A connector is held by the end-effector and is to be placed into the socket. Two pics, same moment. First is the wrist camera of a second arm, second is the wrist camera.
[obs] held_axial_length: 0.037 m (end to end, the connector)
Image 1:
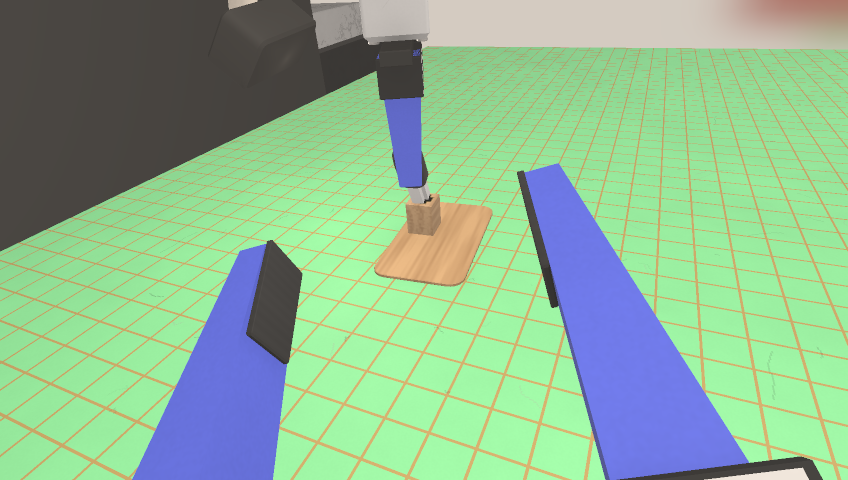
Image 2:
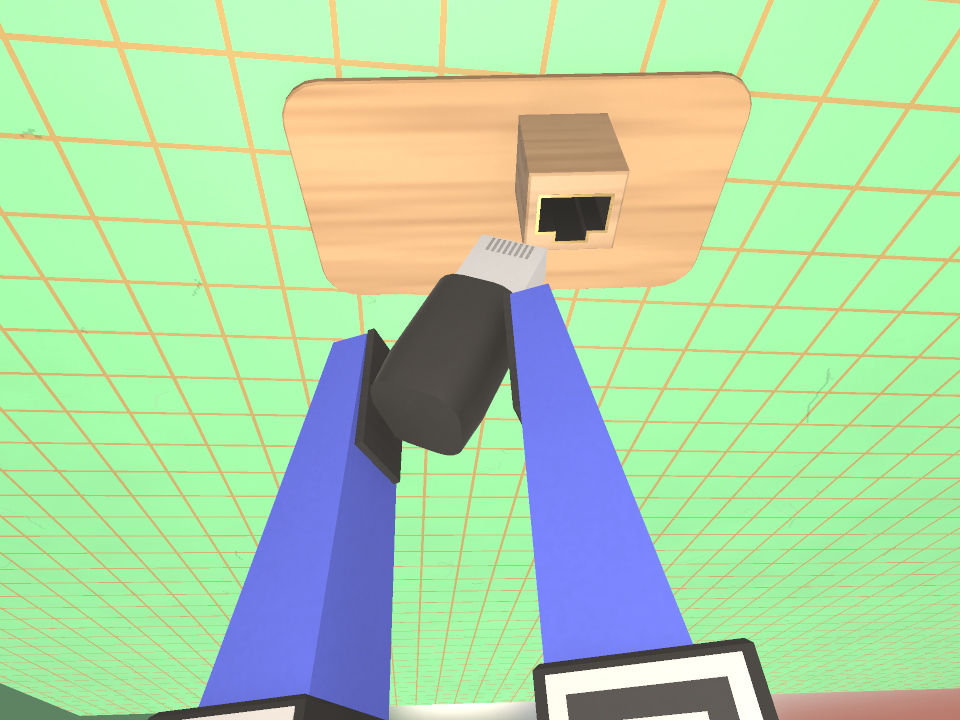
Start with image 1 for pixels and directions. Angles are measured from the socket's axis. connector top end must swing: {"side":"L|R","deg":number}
{"side":"R","deg":9}
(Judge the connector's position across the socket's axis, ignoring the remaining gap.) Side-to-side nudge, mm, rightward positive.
1.3 mm
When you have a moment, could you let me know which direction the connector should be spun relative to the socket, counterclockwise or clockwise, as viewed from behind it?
Clockwise
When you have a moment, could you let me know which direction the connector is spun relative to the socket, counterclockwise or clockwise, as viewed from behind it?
Counterclockwise
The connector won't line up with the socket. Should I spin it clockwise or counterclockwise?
Spin it 2° clockwise.
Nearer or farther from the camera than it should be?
nearer
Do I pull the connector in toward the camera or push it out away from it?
Push it out away from the camera, 11.4 mm.
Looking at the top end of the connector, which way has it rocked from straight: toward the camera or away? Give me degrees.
Toward the camera, 24°
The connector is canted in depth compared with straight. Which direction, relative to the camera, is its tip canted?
Away from the camera
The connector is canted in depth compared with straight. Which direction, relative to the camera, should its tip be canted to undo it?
Toward the camera
